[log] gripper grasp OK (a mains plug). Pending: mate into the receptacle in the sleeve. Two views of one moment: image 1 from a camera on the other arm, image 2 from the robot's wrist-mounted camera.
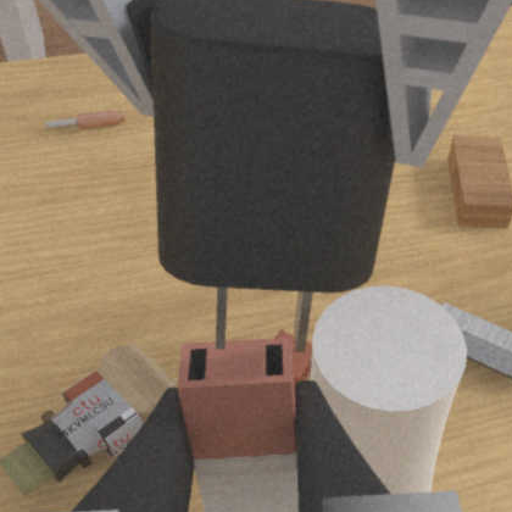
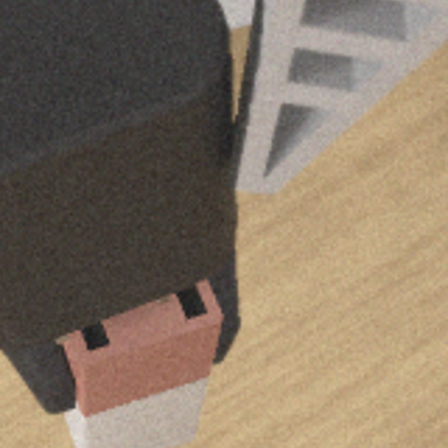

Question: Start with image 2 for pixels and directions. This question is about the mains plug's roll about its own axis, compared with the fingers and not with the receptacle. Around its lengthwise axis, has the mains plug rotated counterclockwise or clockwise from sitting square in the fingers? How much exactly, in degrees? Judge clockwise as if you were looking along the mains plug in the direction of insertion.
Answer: 29° counterclockwise
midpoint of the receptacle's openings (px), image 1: [236, 361]
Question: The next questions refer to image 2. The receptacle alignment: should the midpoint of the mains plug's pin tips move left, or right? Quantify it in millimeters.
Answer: 4.0 mm right
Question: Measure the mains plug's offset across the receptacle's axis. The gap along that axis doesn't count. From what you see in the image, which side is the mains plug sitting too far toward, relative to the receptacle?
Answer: The left
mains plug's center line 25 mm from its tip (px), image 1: [271, 205]
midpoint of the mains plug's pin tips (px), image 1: [260, 339]
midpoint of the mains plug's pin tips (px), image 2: [105, 301]
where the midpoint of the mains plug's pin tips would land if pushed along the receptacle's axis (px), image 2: [105, 317]
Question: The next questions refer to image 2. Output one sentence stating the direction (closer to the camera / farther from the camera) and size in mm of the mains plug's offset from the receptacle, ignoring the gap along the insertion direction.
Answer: The mains plug is 1.7 mm closer to the camera.
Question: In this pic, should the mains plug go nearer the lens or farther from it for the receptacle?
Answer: Farther
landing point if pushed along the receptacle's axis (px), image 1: [262, 359]
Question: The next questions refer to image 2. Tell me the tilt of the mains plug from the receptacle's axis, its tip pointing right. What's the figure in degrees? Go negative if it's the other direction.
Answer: 7
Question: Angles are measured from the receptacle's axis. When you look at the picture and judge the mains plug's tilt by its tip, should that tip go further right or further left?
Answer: The tip should go further left.
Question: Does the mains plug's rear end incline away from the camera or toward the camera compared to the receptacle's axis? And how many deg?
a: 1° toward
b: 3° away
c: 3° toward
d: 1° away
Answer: c
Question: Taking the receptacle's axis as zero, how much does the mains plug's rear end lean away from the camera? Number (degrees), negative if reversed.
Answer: -3
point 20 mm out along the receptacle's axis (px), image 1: [223, 263]
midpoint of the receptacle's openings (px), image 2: [138, 305]
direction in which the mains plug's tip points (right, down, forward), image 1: [-0.13, 0.75, 0.64]
